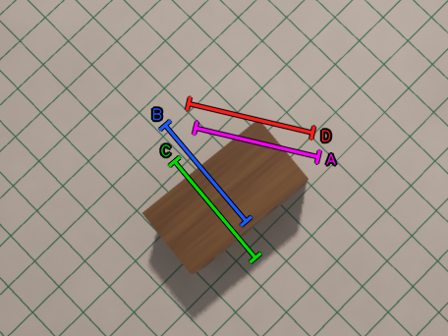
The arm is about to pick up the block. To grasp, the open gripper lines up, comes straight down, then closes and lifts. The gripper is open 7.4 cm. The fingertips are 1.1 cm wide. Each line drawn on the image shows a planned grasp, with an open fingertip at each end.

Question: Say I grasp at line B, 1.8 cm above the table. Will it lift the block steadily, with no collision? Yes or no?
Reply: No
